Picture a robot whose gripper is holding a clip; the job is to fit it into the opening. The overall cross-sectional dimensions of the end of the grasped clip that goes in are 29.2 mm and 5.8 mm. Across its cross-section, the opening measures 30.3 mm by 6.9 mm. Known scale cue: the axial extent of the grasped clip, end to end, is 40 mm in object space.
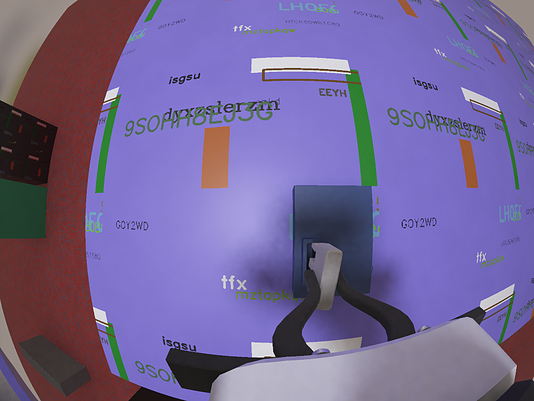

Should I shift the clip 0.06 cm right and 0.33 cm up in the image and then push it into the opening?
No. That move goes the wrong way. Tilt the clip's rear end 4 degrees left and 4 degrees up in the image, pivoting on its leading end. Twist it 7 degrees counterclockwise, as seen from its rear end. Shift the clip 0.06 cm right and 0.33 cm down in the image. Then guide it straight in.
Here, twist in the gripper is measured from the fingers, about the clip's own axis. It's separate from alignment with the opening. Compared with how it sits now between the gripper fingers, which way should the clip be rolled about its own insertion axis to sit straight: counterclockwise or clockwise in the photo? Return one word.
counterclockwise
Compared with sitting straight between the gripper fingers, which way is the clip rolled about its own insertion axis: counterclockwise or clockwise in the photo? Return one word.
clockwise
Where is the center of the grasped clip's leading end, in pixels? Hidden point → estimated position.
(313, 262)
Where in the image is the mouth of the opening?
(311, 262)
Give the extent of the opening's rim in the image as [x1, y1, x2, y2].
[306, 242, 316, 282]
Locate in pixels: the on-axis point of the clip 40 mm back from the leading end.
(329, 281)
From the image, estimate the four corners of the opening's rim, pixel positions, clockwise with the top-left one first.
(306, 242), (316, 242), (315, 281), (306, 282)
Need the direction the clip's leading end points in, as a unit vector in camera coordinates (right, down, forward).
[0.00, 0.03, 1.00]
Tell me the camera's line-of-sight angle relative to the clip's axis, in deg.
20 degrees
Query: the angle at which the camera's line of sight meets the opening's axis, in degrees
14 degrees
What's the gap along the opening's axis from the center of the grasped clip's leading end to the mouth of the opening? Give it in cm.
Hard to tell when looking along the axis: probably 0.80 to 2.50 cm. A side view would help.
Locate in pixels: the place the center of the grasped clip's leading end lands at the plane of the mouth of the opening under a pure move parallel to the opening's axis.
(310, 258)
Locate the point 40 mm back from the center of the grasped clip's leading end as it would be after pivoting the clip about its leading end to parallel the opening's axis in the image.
(324, 276)
